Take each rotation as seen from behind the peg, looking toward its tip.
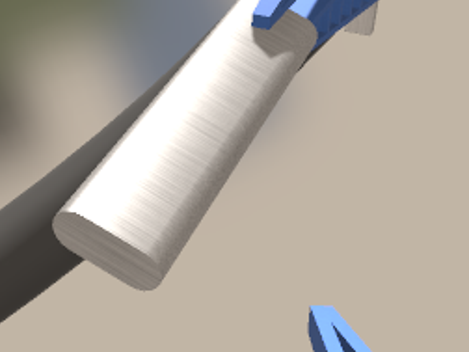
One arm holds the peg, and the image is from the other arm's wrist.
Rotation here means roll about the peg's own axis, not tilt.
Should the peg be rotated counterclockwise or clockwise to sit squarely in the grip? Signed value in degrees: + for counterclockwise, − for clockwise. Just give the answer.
-21

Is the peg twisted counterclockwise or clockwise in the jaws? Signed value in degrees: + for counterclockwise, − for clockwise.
21
